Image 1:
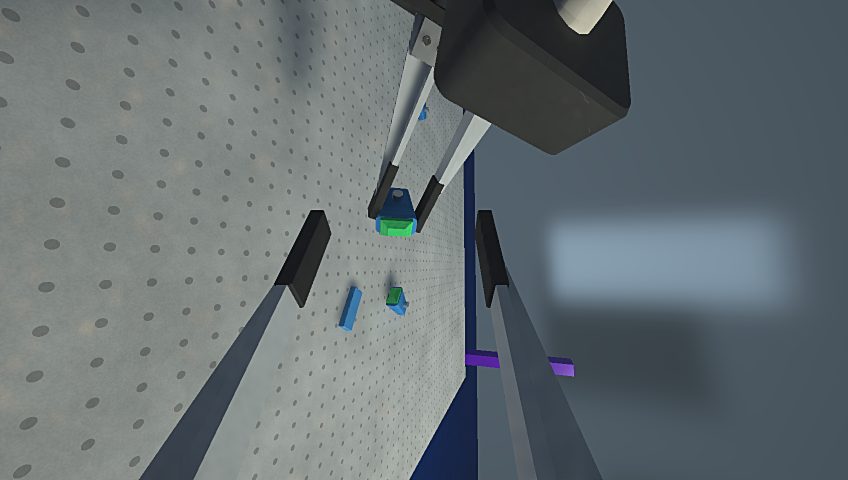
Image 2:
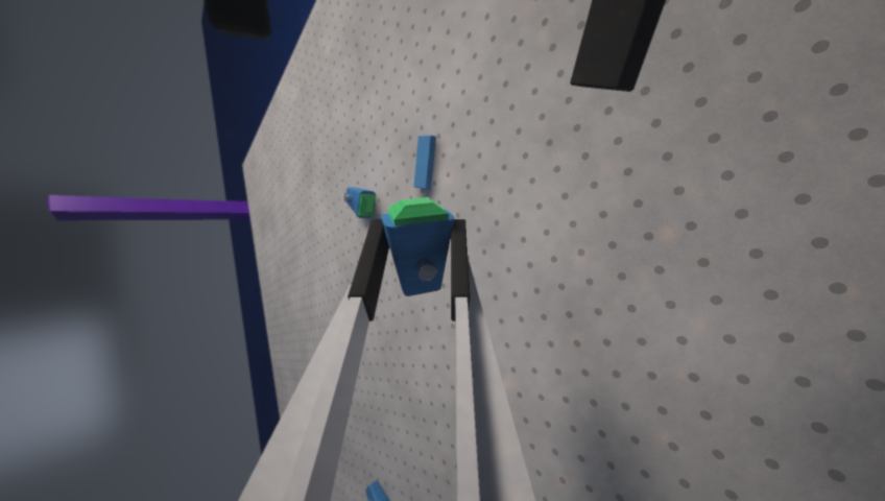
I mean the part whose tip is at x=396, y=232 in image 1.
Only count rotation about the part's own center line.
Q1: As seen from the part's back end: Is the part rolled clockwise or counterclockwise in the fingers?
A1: Clockwise
